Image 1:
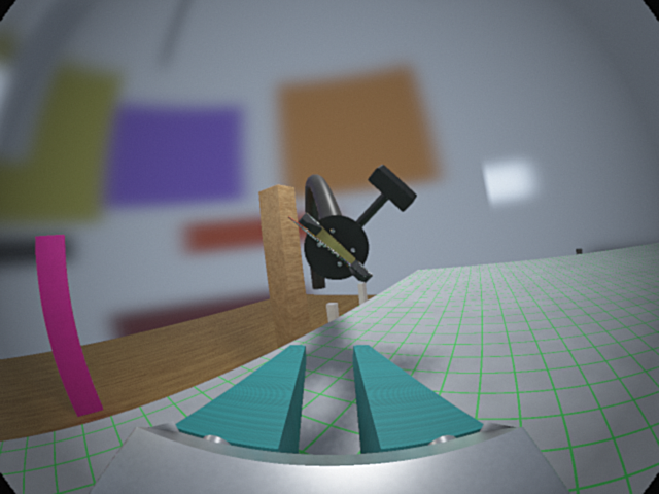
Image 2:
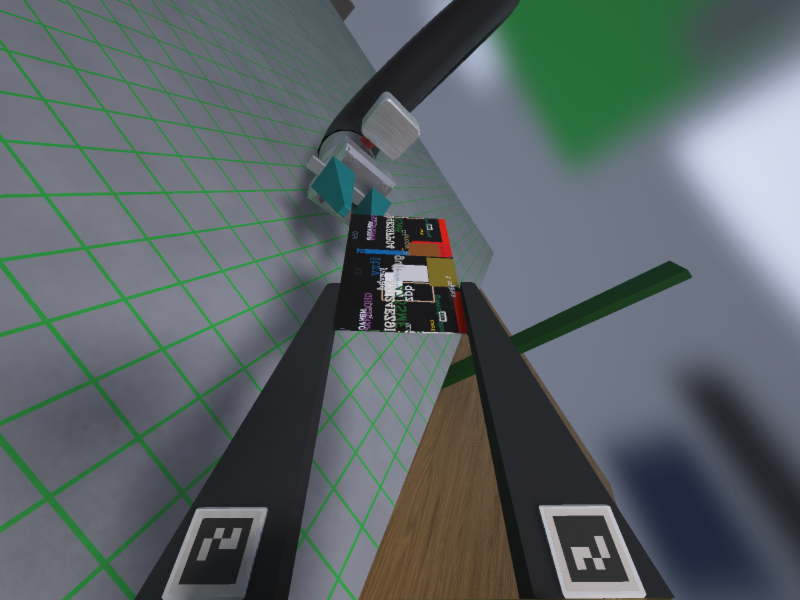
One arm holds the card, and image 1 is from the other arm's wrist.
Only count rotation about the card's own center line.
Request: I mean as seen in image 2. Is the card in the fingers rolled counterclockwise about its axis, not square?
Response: No

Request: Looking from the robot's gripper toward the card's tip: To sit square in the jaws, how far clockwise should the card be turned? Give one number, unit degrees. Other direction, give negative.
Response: -5

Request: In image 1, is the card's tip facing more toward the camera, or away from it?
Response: Toward
